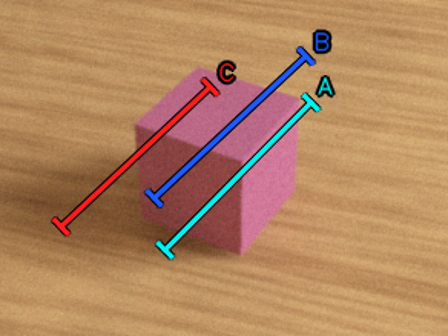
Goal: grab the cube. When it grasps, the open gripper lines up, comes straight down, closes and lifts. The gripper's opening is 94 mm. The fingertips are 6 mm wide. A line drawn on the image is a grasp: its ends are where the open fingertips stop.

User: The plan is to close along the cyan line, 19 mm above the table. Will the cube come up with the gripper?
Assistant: Yes
